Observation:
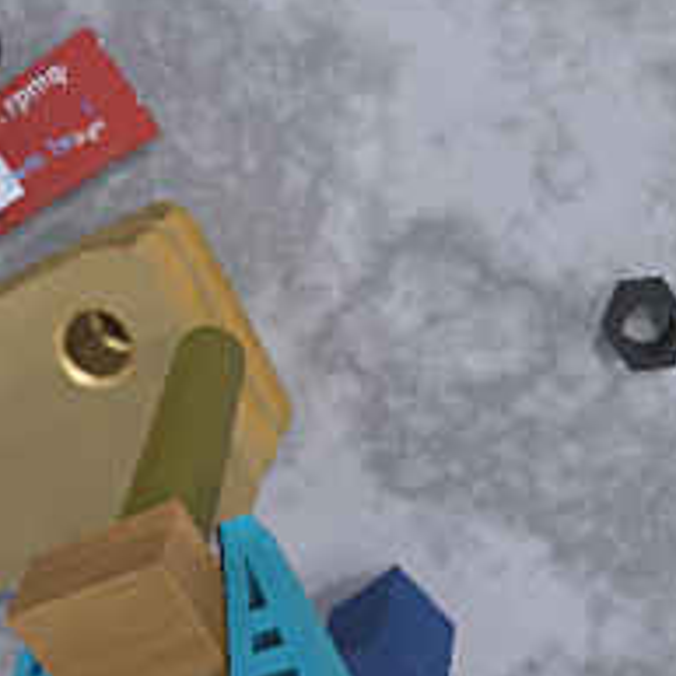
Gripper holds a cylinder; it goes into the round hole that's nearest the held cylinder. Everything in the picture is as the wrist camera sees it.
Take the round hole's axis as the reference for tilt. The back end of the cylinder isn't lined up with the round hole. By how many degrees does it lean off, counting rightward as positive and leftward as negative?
+8°
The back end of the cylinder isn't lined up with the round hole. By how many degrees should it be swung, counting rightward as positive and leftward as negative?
-8°
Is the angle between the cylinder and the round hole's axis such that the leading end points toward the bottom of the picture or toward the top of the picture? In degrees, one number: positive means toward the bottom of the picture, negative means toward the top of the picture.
-2
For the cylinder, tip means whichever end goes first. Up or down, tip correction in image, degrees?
Down 2°
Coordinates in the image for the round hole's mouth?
x=93, y=347
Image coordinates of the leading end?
x=211, y=354
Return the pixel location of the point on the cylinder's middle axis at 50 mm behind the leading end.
x=169, y=514
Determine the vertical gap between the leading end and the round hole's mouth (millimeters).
0.8 mm
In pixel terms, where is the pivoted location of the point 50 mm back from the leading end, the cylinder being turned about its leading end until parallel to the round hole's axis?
x=119, y=490
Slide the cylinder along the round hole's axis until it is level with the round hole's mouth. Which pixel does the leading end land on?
x=212, y=352
